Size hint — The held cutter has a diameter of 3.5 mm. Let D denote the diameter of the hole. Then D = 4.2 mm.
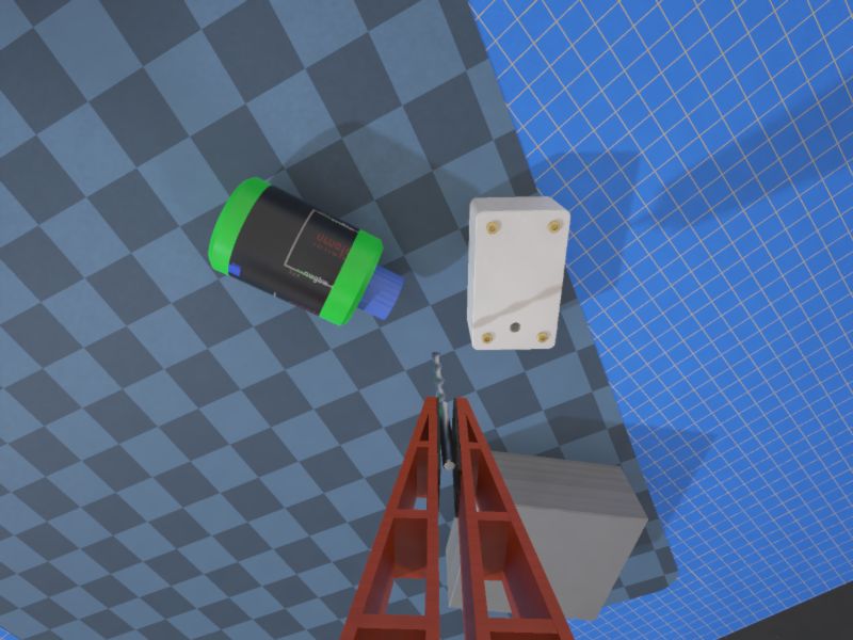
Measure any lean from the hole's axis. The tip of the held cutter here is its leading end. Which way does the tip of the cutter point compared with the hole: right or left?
Left

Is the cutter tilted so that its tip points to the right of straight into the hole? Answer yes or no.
no

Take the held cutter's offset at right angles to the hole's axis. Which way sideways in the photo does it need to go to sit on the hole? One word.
right
